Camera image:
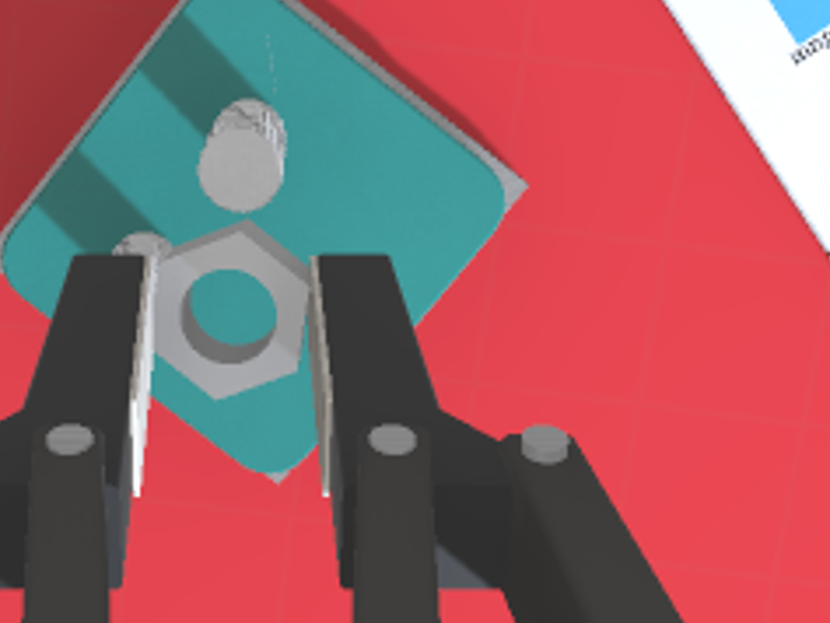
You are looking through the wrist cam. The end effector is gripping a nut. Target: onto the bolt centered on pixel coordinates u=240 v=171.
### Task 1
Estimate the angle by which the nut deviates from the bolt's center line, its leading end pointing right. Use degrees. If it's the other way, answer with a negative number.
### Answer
+4
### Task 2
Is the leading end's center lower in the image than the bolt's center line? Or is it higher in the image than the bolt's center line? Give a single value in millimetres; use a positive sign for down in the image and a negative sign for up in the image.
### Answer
+16.1
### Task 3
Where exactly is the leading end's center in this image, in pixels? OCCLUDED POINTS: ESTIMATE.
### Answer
(236, 299)
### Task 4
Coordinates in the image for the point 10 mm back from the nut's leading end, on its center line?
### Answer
(228, 316)
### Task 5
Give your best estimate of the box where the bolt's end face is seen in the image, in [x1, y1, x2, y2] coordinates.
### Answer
[198, 129, 282, 212]
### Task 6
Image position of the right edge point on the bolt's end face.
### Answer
(282, 171)
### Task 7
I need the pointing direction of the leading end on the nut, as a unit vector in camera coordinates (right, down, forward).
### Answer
[0.11, -0.15, 0.98]
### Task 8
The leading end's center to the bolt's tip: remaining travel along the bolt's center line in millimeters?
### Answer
Can't tell exactly from nearly end-on: about 3 to 24 mm. A look from the side would settle it.
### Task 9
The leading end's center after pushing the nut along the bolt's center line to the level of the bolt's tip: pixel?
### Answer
(238, 286)
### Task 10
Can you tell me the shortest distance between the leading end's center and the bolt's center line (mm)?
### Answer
16.1
